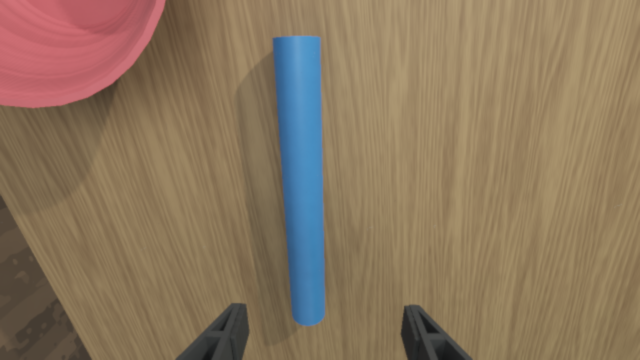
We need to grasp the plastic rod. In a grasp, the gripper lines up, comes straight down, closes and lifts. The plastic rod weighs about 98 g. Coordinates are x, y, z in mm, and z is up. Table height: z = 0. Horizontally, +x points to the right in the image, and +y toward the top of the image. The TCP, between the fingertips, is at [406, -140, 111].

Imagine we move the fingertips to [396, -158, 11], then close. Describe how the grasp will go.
It's held firmly, and lifts cleanly.

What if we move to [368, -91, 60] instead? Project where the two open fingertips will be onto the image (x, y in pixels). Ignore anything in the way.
[186, 154] and [307, 154]

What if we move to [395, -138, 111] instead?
[218, 313] and [372, 314]

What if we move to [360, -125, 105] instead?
[127, 273] and [279, 274]

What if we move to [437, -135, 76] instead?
[328, 252] and [450, 253]
